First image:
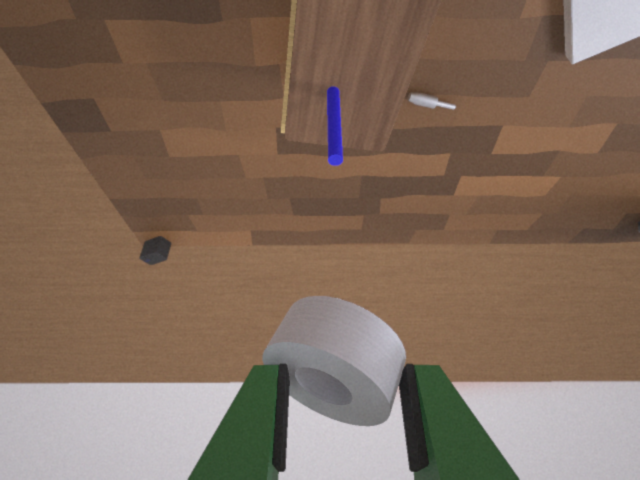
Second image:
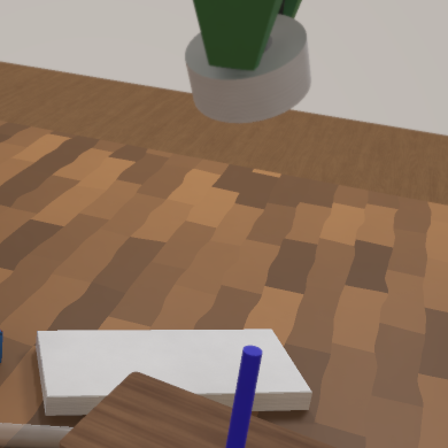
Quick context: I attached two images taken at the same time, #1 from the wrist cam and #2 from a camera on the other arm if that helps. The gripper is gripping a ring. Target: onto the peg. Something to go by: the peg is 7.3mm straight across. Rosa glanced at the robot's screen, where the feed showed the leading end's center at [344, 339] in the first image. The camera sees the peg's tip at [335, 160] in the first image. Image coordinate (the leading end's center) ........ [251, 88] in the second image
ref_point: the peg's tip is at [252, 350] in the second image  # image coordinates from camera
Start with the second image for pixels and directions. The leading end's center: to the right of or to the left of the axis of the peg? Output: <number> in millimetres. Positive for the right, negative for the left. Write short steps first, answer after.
Leading end at [251, 88], peg at [252, 350]
Gap along the axis ≈ 96.3 mm
Pushed straight on, it lands at [212, 340]
Its miss has a component of 41.8 px to the left
Scale that way ≈ 2.73 px/mm
Offset = 41.8 / 2.73 = 15.3 mm
Final answer: -15.3

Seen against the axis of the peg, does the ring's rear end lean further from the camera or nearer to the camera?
nearer

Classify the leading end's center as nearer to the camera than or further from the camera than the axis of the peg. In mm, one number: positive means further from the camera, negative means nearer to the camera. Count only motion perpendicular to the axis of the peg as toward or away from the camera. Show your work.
The second image: leading end at [251, 88], peg at [252, 350]
The first image: leading end at [344, 339], peg at [335, 160]
Let g be the gap along the axis, d the offset away from the second image's camera, and s the offset to the right in the second image
s ≈ -15.3 mm
In the second image it looks 84.0 mm out along the axis: 0.86 g + 0.5 d + 0.01 s = 84.0
In the first image it looks 0.7 mm across the axis (right is positive): 1.0 d + 0.09 s = 0.7
Solving: g = 96.6 mm, d = 2.1 mm
Final answer: 2.1

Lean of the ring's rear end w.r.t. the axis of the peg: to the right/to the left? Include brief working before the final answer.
Leading end at [251, 88]
10 mm back along its center line: [247, 62]
If it were straight, that would be at [256, 57]
The difference has a component of 7.7 px to the left
At about 3.14 px/mm, that's 7.7 / 3.14 = 2.5 mm
Its rear end leans asin(2.5 / 10) = 14° that way, so its leading end points to the right
Final answer: left
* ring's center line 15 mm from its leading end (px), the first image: [325, 382]
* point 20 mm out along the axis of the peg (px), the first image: [336, 190]
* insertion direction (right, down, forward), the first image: [0.00, -0.82, 0.58]
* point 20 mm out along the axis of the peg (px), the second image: [261, 303]
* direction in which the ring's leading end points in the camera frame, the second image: [0.26, 0.71, 0.66]
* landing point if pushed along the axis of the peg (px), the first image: [336, 134]
